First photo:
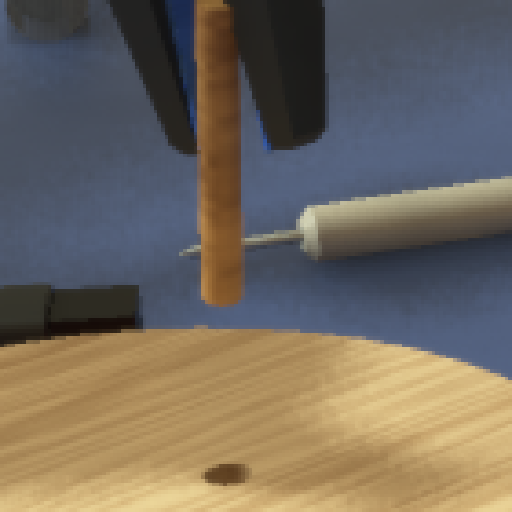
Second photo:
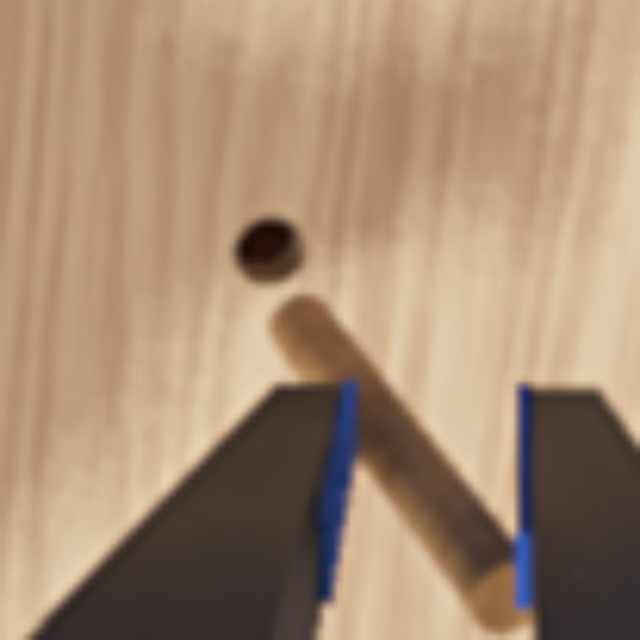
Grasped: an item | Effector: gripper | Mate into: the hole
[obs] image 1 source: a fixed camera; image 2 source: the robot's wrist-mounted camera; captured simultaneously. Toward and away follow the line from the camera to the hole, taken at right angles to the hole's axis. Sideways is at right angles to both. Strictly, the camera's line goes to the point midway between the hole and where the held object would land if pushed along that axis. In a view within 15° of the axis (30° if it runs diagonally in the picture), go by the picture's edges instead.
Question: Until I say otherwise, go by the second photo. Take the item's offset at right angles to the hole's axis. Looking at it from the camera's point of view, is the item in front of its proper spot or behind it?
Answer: front

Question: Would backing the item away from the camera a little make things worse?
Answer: No

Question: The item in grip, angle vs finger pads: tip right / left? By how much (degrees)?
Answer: Left, 23.3 degrees

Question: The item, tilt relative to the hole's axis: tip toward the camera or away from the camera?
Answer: Toward

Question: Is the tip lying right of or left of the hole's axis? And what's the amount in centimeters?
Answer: Left, 0.01 cm

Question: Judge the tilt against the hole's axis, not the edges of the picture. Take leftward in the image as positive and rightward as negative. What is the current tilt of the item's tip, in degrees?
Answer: 7.4°
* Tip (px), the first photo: [222, 295]
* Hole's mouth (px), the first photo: [228, 474]
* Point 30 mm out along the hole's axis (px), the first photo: [211, 280]
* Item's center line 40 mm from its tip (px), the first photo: [218, 43]
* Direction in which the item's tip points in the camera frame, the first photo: [-0.05, 0.85, 0.53]
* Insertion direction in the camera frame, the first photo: [0.03, 0.92, 0.38]
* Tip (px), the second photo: [300, 325]
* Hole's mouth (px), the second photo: [270, 251]
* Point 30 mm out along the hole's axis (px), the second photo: [320, 368]
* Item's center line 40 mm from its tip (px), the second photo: [474, 552]
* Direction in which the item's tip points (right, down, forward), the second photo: [-0.37, -0.42, 0.83]
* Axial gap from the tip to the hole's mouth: 2.65 cm
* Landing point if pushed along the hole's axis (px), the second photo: [257, 225]
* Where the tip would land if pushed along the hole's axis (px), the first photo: [236, 466]

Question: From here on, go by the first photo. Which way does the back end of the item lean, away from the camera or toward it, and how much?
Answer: Toward the camera, 10.2 degrees.

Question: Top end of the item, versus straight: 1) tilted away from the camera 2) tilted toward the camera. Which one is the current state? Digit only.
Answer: 2
